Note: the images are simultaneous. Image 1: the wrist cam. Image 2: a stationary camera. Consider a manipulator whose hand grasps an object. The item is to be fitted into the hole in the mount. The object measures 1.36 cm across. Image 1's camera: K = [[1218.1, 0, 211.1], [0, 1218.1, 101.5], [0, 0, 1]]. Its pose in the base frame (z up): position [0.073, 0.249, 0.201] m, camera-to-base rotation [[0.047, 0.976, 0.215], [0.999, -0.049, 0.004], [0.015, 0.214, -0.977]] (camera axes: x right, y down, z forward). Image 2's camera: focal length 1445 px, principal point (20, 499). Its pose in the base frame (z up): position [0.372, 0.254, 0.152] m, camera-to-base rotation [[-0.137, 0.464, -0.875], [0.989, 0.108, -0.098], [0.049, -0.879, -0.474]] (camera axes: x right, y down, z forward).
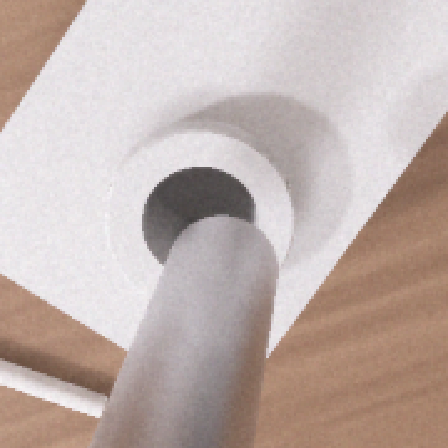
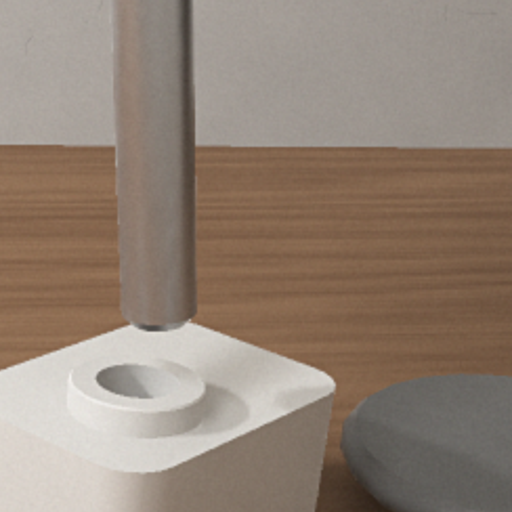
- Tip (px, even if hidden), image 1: (224, 263)
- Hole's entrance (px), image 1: (200, 222)
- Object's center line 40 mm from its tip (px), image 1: (184, 408)
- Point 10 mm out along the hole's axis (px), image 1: (200, 247)
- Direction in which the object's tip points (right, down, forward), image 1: [0.10, -0.21, 0.97]
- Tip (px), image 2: (159, 322)
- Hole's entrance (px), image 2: (137, 380)
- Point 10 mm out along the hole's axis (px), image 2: (142, 330)
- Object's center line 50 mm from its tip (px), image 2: (152, 36)
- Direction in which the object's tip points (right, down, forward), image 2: [0.07, 0.89, 0.45]
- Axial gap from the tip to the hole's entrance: 12.4 mm
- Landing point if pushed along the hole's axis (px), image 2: (153, 385)
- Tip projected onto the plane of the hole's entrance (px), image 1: (222, 231)
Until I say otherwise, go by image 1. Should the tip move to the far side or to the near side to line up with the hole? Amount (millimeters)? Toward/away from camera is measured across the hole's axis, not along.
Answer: Near side, 1.3 mm
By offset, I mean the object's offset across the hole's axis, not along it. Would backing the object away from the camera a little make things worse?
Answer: Yes
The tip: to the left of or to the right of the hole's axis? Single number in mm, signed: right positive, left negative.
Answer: 2.9
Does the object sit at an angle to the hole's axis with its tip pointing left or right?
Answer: Right
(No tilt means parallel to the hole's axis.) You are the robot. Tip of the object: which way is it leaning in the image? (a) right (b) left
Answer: a
